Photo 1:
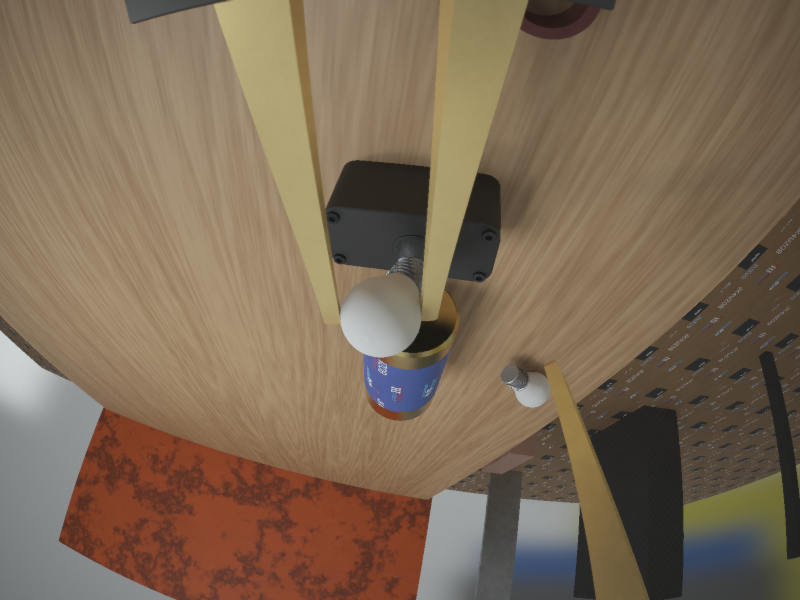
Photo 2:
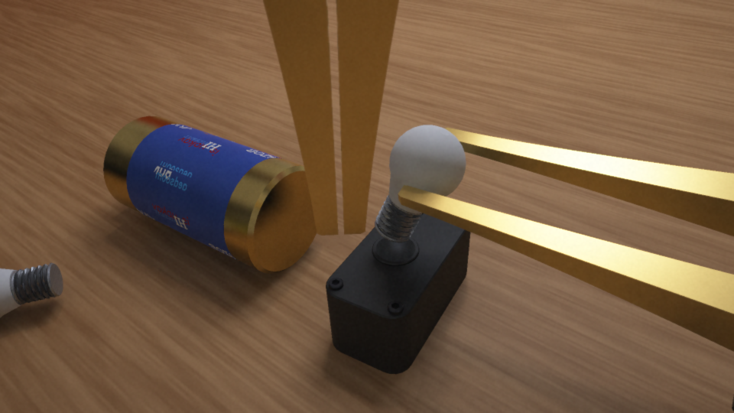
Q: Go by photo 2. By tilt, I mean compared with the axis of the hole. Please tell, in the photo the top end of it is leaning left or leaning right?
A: right

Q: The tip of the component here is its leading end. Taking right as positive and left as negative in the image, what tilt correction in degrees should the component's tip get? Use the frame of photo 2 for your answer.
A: 24°

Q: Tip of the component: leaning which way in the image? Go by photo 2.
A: Left

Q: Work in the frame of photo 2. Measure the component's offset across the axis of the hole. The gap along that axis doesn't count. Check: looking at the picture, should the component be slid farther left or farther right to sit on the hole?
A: Farther right
